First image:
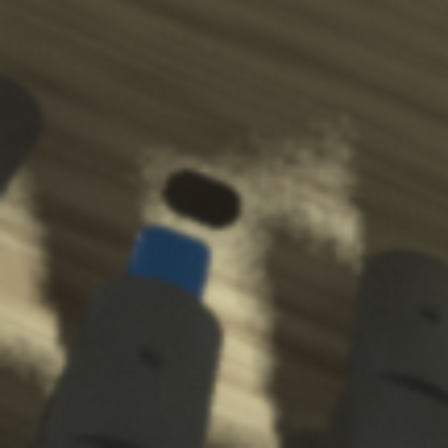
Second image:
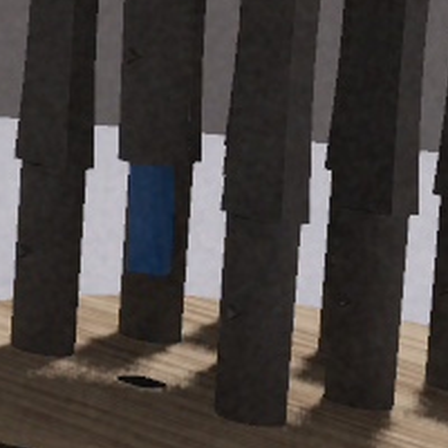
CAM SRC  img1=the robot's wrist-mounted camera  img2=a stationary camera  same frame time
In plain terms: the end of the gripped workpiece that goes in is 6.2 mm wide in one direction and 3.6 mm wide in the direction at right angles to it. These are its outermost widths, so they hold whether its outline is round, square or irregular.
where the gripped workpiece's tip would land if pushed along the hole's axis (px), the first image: (197,186)
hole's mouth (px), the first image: (202,199)
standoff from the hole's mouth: 14.4 mm
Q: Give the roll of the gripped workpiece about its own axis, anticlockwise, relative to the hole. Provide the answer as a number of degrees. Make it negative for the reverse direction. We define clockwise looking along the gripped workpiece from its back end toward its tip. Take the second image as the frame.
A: +1
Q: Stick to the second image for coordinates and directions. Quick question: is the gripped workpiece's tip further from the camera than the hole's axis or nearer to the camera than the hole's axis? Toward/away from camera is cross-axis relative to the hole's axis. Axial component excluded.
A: nearer
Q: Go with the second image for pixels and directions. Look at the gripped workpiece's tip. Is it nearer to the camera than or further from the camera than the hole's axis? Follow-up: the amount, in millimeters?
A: 1.2 mm nearer
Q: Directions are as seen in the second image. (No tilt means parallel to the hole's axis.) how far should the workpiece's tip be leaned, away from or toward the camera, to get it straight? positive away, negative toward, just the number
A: +2°
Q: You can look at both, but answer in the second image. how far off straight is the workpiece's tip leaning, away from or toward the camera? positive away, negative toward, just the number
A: -2°
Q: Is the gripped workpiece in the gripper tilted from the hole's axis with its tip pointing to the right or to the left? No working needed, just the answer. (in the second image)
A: right
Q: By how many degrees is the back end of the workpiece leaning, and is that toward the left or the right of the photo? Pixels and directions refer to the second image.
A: 2°, toward the left.
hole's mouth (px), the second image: (141,381)
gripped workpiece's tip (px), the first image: (173,250)
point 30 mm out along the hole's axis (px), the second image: (158,144)
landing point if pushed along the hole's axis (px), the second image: (140,383)
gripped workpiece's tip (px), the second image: (148,270)
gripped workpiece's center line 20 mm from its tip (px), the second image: (154,110)
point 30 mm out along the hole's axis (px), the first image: (150,347)
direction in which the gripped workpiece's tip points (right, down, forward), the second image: [-0.04, 0.99, 0.13]
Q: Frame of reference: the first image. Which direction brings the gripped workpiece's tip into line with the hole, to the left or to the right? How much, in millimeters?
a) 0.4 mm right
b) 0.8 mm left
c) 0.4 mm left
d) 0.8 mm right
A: d
